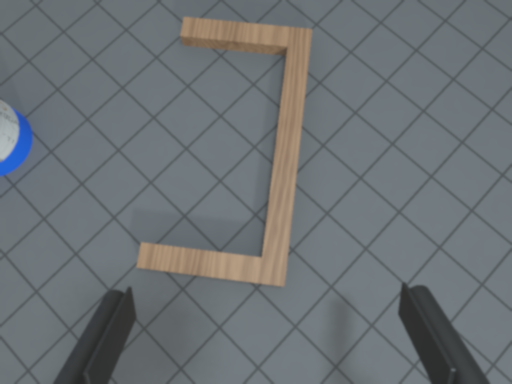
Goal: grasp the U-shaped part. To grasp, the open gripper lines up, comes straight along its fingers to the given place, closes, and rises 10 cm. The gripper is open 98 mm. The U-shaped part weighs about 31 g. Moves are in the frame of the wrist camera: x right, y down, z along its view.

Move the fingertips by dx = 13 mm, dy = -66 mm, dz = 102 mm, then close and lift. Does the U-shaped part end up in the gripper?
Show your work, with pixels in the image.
Open fingertips: (205, 152) and (362, 149)
Their height above the table: 8 mm
Way in: clear.
The fingers overlap it by 8 mm from their tips.
Width at the pads: 16 mm
Once gripped, the pads press on it about 10° from head-on.
Weight: about 31 g
Center of mass: (255, 146)
The pads can hold that.
Answer: Yes

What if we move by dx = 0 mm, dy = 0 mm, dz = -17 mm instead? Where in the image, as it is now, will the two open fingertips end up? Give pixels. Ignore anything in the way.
(118, 315) and (418, 311)
